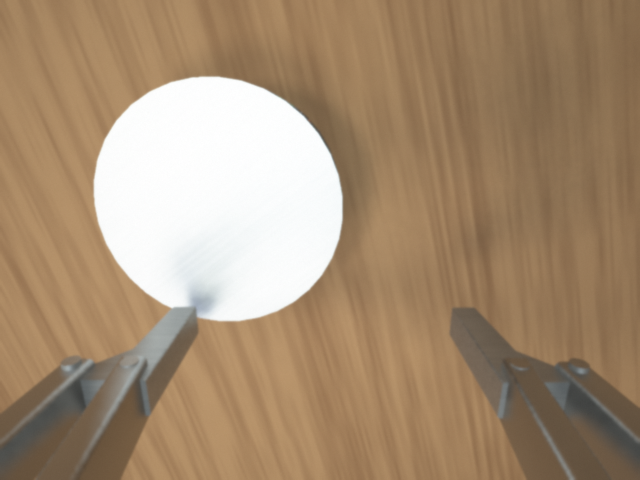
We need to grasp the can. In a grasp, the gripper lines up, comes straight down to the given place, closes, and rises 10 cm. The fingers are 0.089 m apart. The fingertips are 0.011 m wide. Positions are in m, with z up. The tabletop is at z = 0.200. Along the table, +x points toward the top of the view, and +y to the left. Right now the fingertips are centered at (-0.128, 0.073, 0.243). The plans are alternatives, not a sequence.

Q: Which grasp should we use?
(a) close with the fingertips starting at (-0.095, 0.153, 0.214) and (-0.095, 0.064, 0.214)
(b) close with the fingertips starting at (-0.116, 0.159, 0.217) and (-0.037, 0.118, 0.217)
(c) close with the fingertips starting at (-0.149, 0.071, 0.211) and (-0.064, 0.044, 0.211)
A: (a)
